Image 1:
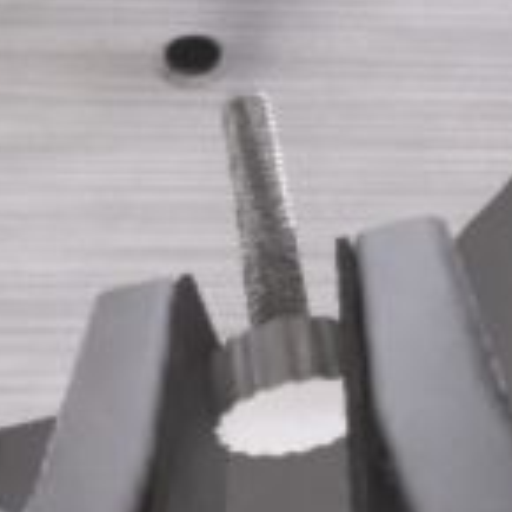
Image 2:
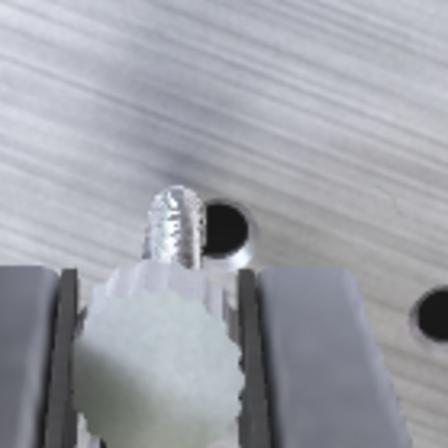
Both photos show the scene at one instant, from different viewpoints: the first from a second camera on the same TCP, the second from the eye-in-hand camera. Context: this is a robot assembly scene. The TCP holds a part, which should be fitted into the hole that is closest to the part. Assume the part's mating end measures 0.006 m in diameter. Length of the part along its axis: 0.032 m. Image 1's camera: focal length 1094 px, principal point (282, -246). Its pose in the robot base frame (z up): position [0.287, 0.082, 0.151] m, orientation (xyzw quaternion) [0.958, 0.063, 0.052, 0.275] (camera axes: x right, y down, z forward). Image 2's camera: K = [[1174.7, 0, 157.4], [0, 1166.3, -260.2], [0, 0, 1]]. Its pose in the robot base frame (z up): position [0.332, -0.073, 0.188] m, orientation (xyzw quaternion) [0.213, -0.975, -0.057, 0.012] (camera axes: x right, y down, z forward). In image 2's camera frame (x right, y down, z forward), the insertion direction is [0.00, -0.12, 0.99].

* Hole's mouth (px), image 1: (192, 62)
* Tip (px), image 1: (245, 105)
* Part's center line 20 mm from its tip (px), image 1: (274, 282)
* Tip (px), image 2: (178, 212)
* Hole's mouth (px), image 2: (219, 236)
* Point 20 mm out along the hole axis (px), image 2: (230, 349)
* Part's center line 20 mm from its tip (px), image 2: (166, 303)
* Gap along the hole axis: 3.7 mm
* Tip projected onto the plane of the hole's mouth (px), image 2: (178, 195)
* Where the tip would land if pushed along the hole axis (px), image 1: (244, 79)
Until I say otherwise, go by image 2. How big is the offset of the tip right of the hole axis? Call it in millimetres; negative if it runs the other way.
-4.3
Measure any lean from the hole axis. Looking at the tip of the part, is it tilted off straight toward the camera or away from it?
Away
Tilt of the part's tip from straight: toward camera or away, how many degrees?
Away, 6.5°
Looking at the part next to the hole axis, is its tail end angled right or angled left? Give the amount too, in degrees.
3.8 degrees left
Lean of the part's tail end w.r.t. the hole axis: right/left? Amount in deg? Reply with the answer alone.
3.8 degrees left
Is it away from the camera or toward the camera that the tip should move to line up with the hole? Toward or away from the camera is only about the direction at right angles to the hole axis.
Away
